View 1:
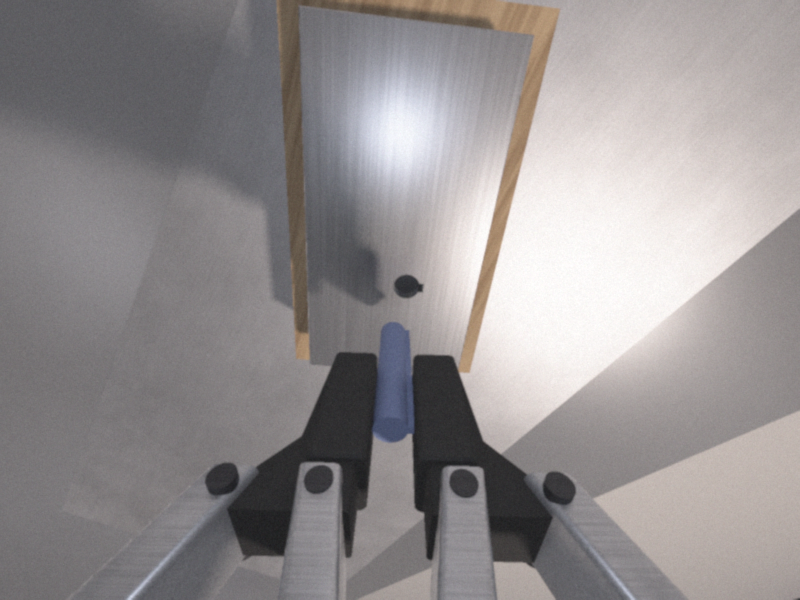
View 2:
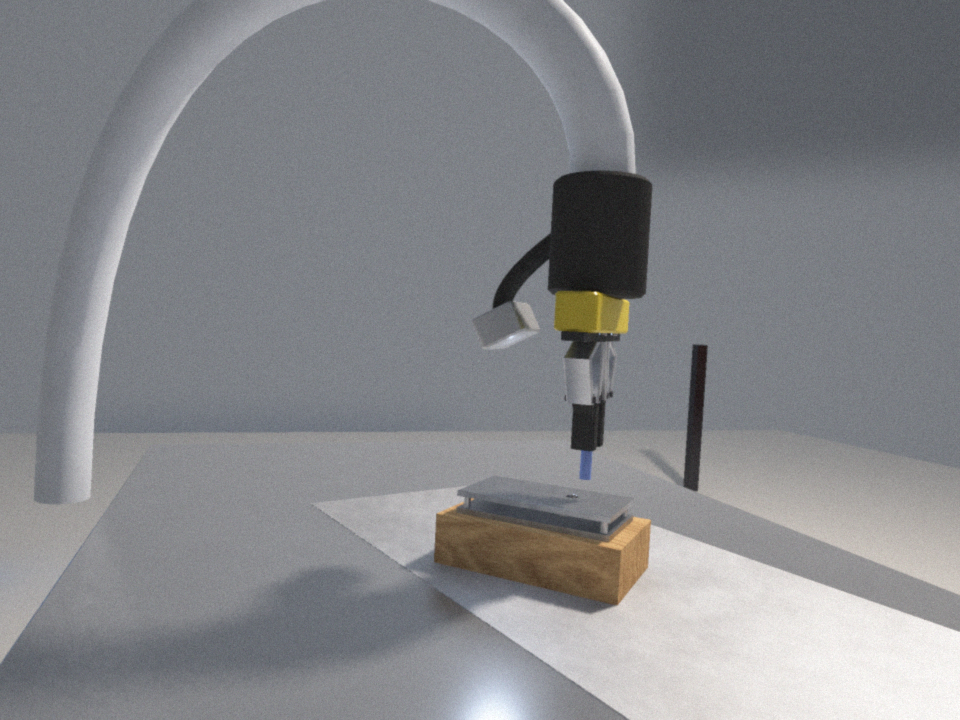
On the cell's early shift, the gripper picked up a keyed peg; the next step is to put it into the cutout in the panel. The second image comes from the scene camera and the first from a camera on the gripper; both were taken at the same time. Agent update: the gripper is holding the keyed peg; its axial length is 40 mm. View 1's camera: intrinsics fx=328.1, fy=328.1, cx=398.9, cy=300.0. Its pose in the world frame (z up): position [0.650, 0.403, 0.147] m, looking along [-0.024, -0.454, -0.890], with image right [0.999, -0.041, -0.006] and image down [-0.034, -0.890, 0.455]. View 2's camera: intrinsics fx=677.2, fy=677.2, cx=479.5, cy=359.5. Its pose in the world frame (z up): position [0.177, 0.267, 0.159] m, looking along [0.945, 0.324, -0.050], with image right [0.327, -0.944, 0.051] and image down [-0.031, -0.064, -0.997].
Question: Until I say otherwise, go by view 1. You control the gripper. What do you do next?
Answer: Turn the keyed peg 4° clockwise, as seen from its rear end. Shift the keyed peg 4.5 mm to the right and 9.6 mm nearer to the camera. Then guide it straight in.
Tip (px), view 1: (393, 332)
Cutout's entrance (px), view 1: (406, 286)
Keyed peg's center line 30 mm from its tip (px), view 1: (391, 398)
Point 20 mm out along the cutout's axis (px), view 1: (407, 314)
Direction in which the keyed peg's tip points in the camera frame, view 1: [0.00, -0.46, 0.89]
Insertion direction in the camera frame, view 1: [0.01, -0.45, 0.89]
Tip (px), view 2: (585, 478)
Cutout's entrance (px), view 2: (571, 496)
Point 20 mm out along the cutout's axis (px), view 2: (573, 468)
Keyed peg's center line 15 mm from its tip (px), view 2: (586, 457)
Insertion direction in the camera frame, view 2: [-0.05, 1.00, 0.05]
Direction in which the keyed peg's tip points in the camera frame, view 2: [-0.06, 1.00, 0.04]
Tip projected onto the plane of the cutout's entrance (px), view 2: (583, 499)
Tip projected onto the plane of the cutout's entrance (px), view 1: (394, 310)
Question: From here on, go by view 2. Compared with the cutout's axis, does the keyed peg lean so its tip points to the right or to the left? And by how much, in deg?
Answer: 0°
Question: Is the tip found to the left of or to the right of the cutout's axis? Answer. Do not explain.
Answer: Right
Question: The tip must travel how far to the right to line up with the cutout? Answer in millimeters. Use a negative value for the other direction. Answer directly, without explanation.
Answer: -8.4
